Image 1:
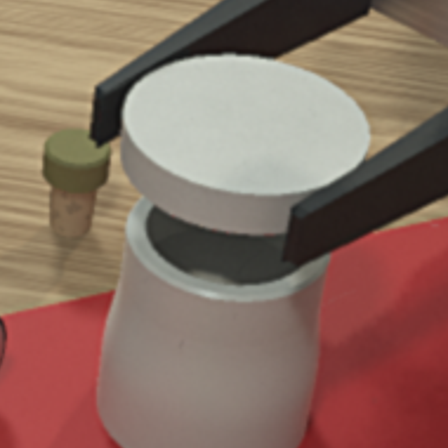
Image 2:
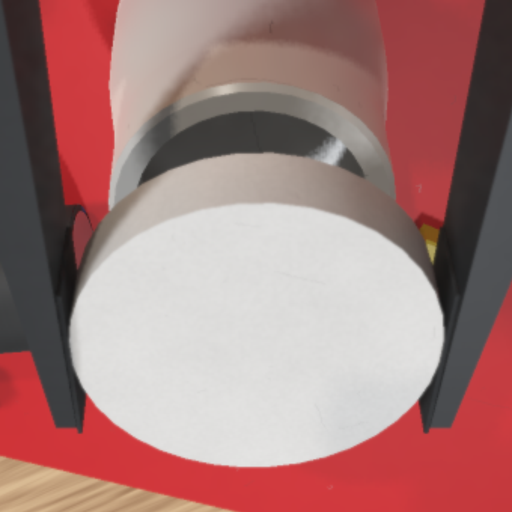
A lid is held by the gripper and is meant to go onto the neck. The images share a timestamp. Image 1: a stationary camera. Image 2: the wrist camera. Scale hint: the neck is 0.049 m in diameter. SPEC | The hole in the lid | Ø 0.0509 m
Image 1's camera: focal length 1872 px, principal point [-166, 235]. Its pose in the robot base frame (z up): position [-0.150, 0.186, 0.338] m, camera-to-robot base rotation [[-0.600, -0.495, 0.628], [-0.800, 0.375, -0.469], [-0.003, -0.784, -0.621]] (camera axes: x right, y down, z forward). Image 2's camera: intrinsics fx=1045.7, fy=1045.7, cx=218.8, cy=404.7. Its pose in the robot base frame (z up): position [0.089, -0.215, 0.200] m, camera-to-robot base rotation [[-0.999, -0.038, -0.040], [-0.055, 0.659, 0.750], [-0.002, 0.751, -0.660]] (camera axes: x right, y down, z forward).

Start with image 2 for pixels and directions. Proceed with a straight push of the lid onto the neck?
Yes. It's lined up and straight, so slide it straight on.

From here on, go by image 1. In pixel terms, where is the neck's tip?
[228, 232]

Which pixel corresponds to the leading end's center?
[239, 161]

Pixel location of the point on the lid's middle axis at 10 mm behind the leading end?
[245, 126]

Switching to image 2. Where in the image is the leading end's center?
[254, 300]

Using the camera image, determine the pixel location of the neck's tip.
[251, 213]

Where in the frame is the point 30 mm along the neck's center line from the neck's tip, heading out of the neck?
[255, 337]

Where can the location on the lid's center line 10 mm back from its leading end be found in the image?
[255, 345]

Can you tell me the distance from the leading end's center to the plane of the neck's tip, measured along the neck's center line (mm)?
21.4 mm

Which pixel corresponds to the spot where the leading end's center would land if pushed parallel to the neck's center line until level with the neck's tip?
[251, 215]

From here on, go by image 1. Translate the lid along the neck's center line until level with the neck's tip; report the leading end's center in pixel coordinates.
[227, 233]

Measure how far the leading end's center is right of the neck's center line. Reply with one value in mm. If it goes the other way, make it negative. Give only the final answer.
-0.2
